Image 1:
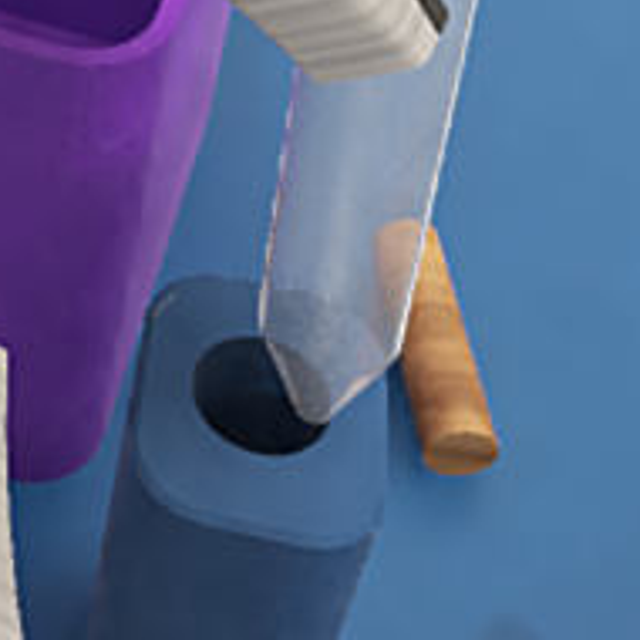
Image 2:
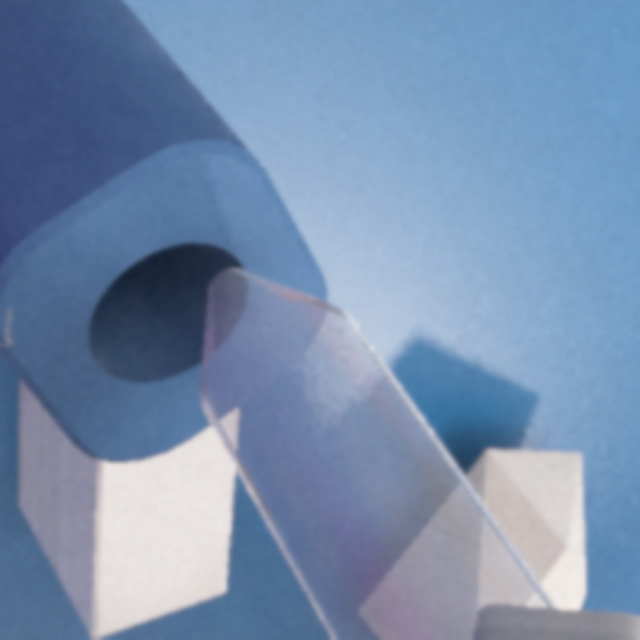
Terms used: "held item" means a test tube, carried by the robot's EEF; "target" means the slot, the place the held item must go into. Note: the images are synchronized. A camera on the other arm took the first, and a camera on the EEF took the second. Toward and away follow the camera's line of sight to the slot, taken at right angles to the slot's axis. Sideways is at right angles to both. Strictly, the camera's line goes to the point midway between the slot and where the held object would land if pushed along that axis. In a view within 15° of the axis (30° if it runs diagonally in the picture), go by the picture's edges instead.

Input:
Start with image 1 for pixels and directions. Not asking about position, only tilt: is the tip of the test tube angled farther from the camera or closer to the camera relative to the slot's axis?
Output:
Closer
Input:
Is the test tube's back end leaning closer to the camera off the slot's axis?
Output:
No
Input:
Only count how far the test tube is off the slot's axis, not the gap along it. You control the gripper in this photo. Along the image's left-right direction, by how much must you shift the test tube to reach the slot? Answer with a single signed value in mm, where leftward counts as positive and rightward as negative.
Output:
+5.3 mm
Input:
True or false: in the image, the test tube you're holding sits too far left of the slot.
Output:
False
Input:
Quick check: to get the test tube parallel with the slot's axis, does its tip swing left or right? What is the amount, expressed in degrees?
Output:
4 deg left
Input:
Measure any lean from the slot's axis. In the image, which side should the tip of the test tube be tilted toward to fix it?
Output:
Left
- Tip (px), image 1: (313, 409)
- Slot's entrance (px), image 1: (261, 394)
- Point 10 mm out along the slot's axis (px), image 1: (277, 332)
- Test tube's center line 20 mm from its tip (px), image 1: (340, 266)
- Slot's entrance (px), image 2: (170, 313)
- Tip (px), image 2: (228, 285)
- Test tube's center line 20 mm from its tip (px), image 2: (321, 431)
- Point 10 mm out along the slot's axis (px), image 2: (221, 386)
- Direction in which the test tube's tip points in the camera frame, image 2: [-0.48, -0.48, 0.73]
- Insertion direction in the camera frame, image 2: [-0.55, -0.50, 0.67]
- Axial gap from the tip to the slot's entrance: 0.3 mm
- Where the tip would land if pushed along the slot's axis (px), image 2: (226, 282)
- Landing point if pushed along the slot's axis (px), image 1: (312, 411)
